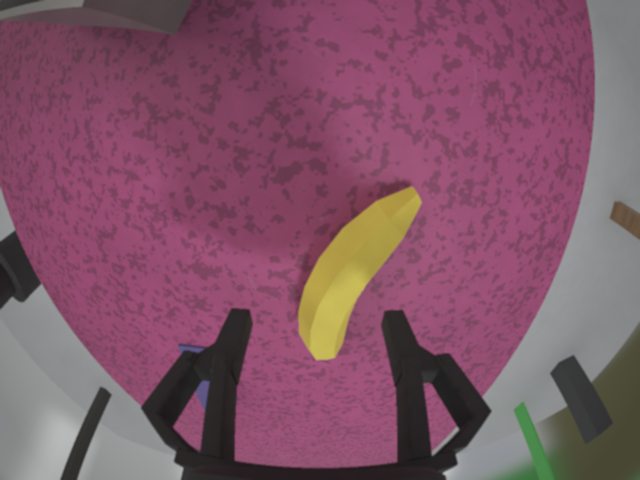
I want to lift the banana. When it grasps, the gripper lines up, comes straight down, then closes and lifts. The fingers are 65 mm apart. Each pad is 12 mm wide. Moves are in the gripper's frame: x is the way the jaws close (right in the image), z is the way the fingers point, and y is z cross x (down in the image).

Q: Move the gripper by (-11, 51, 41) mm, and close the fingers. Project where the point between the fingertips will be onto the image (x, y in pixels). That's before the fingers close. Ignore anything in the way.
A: (302, 325)

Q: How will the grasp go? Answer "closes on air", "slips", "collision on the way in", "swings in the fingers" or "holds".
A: holds

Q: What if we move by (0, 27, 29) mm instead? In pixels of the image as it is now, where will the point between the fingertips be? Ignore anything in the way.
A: (317, 314)

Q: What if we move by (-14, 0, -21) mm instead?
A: (283, 353)

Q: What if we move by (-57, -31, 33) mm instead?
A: (215, 231)

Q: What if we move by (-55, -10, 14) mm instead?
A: (214, 282)

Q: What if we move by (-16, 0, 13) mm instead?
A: (286, 301)

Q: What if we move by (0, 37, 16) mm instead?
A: (316, 340)
